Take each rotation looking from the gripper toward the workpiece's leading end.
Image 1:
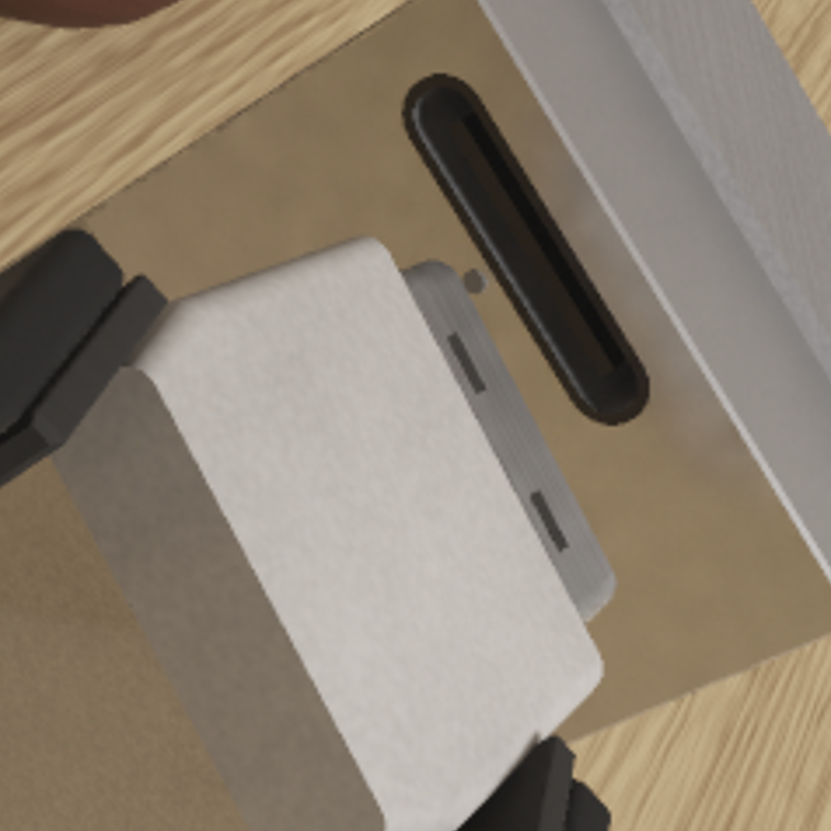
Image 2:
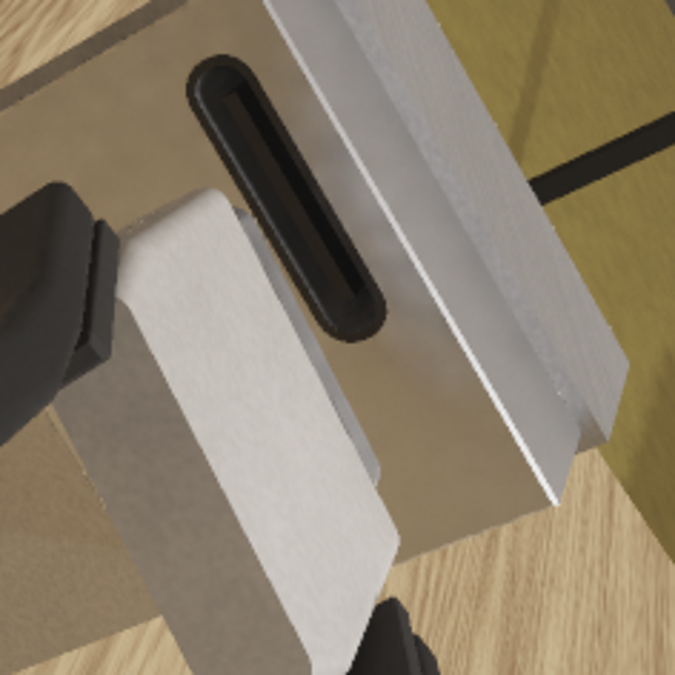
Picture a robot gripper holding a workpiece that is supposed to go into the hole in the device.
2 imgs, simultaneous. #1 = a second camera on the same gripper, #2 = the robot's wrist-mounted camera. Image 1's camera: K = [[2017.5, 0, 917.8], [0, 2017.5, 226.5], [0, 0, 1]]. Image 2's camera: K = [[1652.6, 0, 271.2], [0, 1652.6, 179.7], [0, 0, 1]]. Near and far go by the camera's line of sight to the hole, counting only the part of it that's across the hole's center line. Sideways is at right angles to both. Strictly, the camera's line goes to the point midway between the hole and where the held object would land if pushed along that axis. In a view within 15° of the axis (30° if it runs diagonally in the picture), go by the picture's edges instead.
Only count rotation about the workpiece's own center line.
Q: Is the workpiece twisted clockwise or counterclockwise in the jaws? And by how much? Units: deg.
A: clockwise, 4 deg
